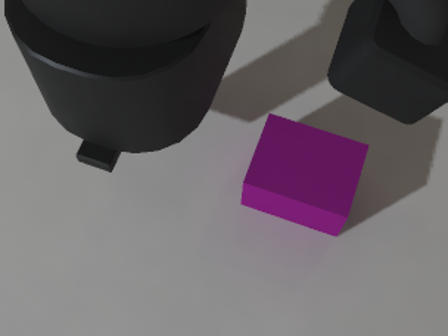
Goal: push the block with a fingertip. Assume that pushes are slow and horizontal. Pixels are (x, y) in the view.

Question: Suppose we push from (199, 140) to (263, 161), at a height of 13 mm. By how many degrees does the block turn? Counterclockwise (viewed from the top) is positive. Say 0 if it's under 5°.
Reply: 0

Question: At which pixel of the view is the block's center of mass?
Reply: (303, 175)

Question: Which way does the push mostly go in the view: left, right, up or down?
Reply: right
